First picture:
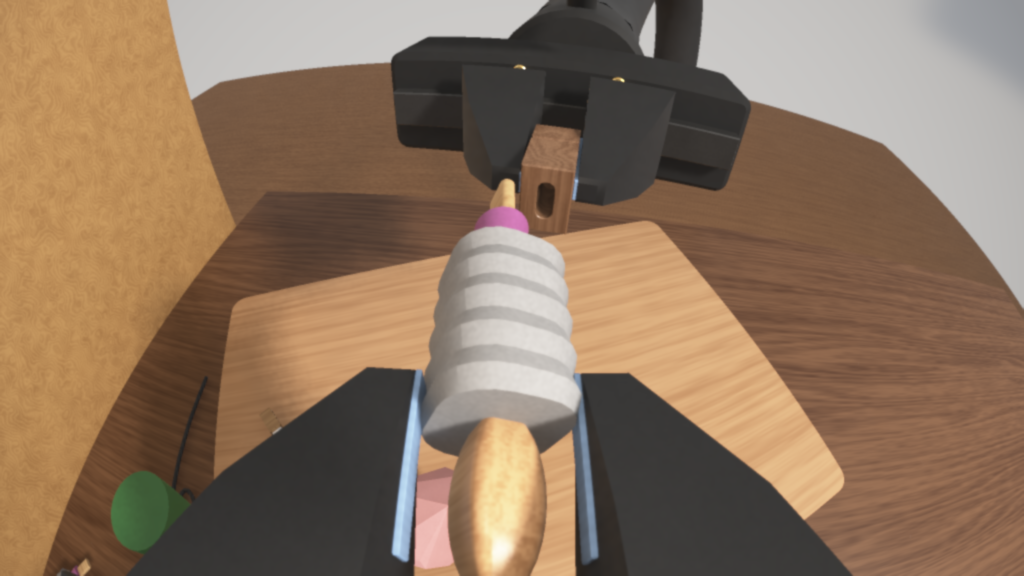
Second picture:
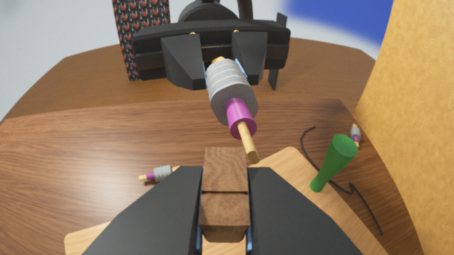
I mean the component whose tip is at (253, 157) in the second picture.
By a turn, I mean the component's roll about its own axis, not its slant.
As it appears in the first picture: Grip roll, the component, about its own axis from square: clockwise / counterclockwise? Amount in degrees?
22° clockwise
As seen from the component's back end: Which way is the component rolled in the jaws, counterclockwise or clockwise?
Clockwise
